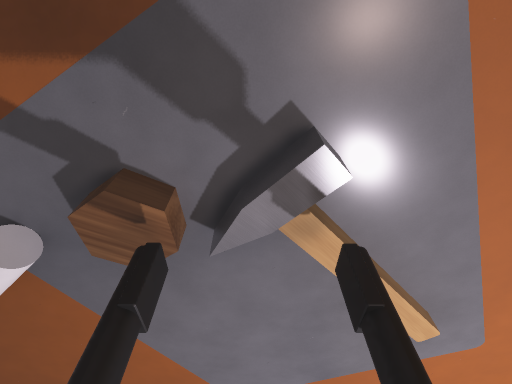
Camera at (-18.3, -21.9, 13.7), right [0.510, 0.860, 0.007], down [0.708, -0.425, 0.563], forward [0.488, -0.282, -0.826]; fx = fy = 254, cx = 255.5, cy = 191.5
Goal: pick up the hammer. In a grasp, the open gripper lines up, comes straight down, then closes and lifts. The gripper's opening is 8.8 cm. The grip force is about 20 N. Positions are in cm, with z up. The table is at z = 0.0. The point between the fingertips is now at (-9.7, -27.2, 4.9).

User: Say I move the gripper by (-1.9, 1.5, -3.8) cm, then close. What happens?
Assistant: A finger hits the hammer on the way in.

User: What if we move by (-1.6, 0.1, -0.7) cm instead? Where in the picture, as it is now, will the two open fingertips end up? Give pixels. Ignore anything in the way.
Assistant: (147, 225) and (323, 226)

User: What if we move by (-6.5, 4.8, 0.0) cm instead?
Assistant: (140, 89) and (406, 92)

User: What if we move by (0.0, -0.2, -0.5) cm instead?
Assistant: (165, 250) and (332, 251)

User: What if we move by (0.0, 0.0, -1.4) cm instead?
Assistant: (172, 236) and (331, 237)

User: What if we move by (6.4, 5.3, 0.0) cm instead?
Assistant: (312, 289) and (464, 290)

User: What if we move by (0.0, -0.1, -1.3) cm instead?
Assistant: (170, 238) and (329, 239)
